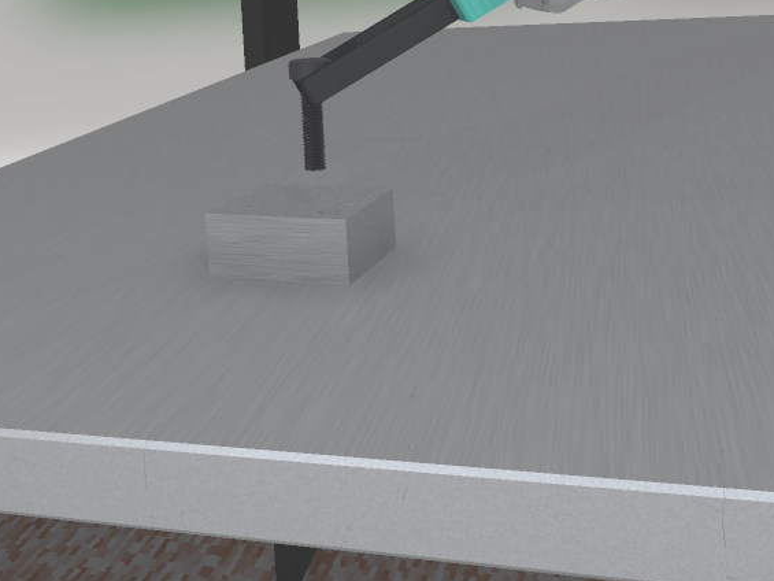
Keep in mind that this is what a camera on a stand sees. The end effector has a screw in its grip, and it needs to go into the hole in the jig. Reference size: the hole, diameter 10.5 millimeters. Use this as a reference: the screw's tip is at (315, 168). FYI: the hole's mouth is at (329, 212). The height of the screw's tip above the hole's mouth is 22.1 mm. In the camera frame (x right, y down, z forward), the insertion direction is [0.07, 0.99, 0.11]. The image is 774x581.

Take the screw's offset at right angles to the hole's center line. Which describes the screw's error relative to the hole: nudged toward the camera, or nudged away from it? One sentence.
It's nudged toward the camera.

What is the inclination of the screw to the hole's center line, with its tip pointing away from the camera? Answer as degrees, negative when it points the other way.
1

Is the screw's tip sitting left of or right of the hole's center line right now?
Left

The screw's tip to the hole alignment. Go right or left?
Right
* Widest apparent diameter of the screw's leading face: 21 px
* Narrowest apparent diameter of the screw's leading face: 4 px
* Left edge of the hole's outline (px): (317, 212)
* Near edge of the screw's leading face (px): (315, 171)
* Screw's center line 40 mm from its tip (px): (310, 80)
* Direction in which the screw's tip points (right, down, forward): [0.07, 0.99, 0.12]
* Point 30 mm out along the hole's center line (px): (325, 147)
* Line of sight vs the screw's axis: 79°
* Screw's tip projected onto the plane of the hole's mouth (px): (317, 216)
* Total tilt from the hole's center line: 1°
